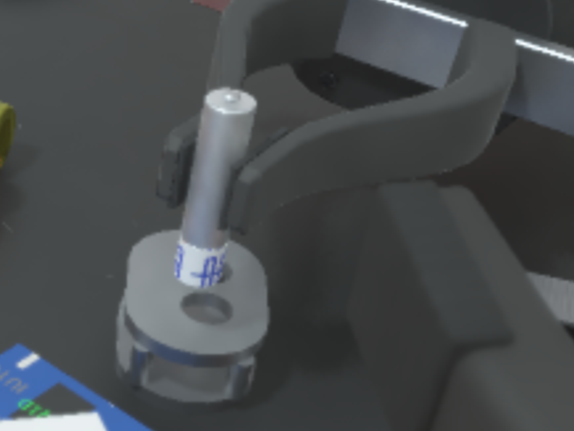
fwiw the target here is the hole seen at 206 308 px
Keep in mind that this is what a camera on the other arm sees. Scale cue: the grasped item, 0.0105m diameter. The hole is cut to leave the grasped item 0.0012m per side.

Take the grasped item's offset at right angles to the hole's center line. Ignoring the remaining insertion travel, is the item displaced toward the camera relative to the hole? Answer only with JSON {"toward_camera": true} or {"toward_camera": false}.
{"toward_camera": true}
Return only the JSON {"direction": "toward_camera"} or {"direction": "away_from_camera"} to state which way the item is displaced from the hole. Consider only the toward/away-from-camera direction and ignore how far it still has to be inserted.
{"direction": "toward_camera"}
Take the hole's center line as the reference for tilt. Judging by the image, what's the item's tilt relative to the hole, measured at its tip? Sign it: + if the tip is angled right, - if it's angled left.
1.6°
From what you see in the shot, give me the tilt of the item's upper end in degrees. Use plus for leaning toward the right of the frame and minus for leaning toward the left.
-1.6°
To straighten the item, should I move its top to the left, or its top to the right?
Top to the right
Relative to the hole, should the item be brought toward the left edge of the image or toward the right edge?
It should be brought toward the right edge.
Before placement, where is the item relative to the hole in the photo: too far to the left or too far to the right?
It's too far to the left.
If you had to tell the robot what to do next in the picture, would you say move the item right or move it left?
I'd say move it right.
